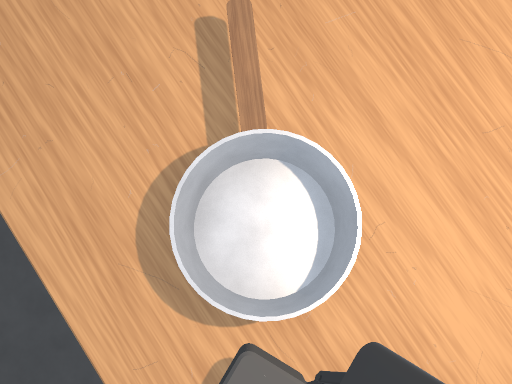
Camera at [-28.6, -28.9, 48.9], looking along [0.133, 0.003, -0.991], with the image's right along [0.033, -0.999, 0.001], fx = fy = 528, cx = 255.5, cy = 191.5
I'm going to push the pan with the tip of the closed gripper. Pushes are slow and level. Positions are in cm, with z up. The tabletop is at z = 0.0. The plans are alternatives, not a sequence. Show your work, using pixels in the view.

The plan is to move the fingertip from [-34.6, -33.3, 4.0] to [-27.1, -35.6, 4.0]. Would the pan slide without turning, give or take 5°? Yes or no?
Center of mass: [263, 218]
Path: [305, 337] to [335, 247]
Looking along the push, its line passes 6.5 cm right of the center of mass.
Pushing on the right turns it counterclockwise.
Answer: No

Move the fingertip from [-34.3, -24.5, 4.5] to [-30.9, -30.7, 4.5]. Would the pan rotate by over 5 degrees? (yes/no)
Center of mass: [263, 218]
Path: [199, 330] to [275, 291]
Looking along the push, its line passes 6.0 cm right of the center of mass.
Pushing on the right turns it counterclockwise.
Answer: yes
